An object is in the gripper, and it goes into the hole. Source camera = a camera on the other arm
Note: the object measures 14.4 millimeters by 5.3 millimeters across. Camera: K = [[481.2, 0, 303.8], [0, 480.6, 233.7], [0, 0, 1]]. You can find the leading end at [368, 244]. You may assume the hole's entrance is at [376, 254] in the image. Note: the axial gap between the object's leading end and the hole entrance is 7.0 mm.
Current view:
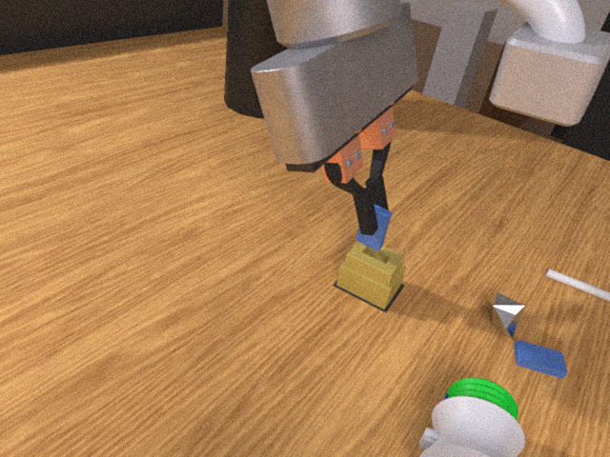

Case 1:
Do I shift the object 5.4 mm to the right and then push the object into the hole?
No. Tilt the object's rear end 3° nearer to the camera, pivoting on its leading end. Then make that move, and push it straight in.

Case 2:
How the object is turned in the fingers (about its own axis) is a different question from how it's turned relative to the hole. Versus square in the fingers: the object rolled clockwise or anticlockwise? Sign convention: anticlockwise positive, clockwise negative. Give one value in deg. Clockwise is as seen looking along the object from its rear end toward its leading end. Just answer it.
0

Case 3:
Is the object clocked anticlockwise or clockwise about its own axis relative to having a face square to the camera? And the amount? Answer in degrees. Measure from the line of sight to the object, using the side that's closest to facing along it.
clockwise, 18°

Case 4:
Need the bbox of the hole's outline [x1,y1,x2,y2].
[361, 246, 390, 263]

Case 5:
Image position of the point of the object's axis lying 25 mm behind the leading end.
[378, 209]

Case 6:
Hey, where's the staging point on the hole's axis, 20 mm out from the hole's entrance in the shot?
[382, 228]

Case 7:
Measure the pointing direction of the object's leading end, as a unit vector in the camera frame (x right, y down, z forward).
[-0.11, 0.76, 0.65]

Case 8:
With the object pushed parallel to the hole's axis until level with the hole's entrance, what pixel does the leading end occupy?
[366, 253]
